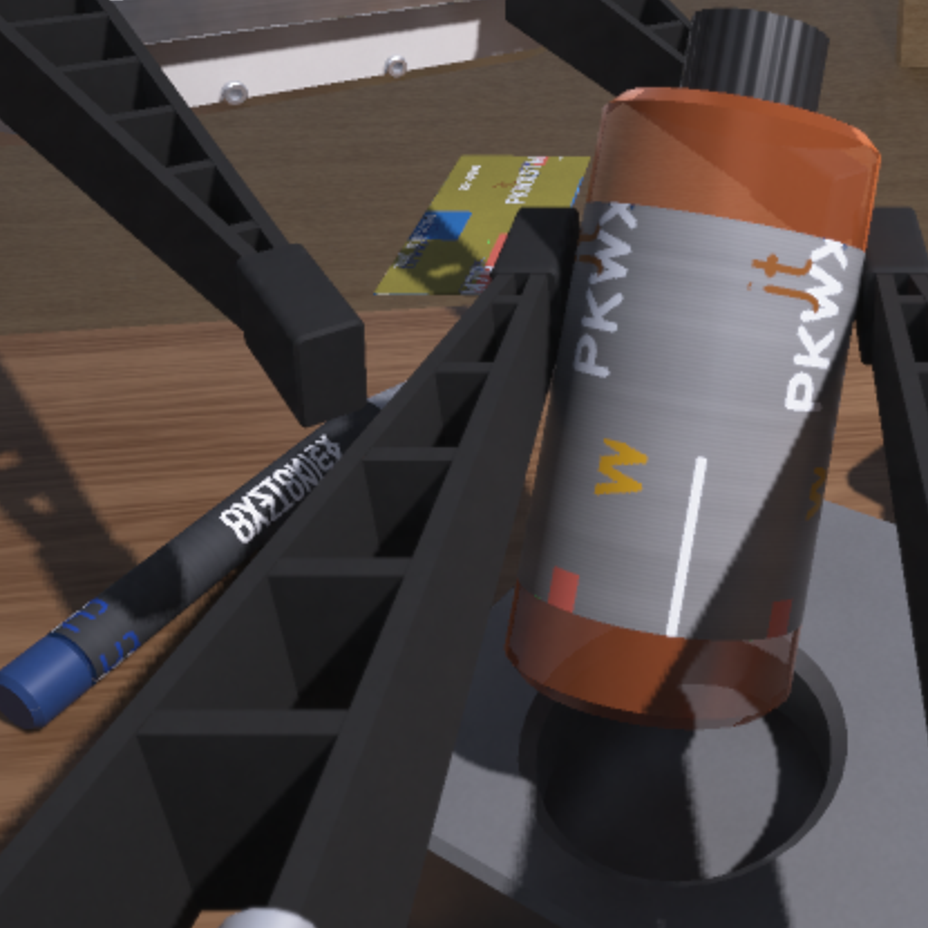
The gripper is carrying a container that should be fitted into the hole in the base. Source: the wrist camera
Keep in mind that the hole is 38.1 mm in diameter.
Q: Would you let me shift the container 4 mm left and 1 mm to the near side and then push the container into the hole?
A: No. That move goes the wrong way. Swing the container's upper end 13° left and 29° to the near side, pivoting on its bottom. Shift the container 4 mm right and 1 mm to the near side. Then slide it straight in.
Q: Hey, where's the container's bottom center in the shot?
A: (646,679)
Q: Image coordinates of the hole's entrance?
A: (684,732)
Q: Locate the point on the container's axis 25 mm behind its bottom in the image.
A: (681,480)
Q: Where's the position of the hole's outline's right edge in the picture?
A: (829,719)
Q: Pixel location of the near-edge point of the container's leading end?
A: (664,728)
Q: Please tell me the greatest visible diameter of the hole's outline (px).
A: 298
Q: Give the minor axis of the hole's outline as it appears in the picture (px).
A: 244
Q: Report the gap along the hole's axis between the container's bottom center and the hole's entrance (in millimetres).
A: 9
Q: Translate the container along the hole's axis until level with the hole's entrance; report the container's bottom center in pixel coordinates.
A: (649,730)
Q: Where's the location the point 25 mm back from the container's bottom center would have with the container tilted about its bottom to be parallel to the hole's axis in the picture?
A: (636,523)
